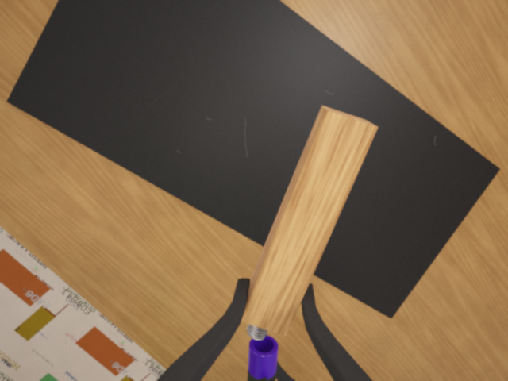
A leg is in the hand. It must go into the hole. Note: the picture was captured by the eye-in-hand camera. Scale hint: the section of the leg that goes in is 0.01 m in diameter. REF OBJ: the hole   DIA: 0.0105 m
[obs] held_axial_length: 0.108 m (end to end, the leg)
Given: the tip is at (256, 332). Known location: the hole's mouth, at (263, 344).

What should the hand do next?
Swing the leg's rear end 15.3° to the left and 4.4° away from the viewer, pivoting on its tip. Shift the leg 4.1 mm to the right and 3.6 mm away from the viewer. Then push it straight in.
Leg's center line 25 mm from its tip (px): (272, 292)
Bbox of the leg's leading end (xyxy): [246, 324, 265, 340]
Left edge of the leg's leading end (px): (246, 329)
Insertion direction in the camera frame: [-0.04, 0.96, 0.29]
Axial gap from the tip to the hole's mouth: 10.2 mm
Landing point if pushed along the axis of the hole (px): (255, 349)
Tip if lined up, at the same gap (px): (264, 327)
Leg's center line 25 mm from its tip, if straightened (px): (258, 287)
